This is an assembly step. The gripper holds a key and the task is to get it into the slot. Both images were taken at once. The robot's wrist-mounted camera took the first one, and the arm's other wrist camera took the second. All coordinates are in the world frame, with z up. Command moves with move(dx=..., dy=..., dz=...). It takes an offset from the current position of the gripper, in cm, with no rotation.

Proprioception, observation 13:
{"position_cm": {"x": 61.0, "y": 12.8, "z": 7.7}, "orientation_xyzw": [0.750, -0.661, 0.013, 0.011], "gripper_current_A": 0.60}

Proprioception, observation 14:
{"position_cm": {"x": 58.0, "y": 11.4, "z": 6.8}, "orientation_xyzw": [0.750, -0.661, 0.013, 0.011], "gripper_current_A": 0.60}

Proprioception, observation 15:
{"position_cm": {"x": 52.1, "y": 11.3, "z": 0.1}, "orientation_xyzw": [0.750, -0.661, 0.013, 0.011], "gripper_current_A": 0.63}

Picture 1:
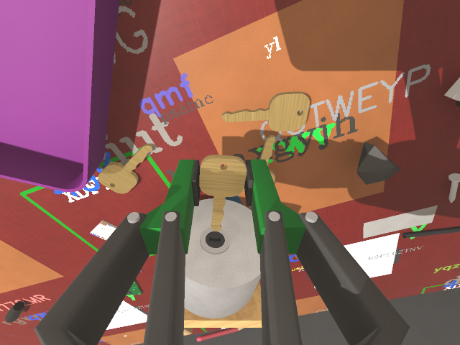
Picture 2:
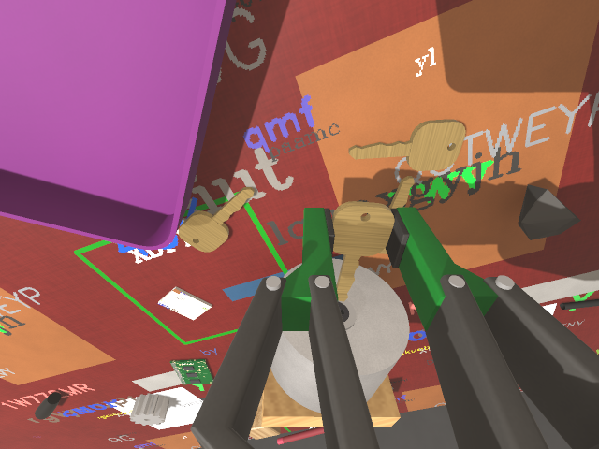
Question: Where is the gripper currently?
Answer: {"x": 52.1, "y": 11.3, "z": 0.1}
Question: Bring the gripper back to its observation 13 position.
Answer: move(dx=8.9, dy=1.5, dz=7.6)
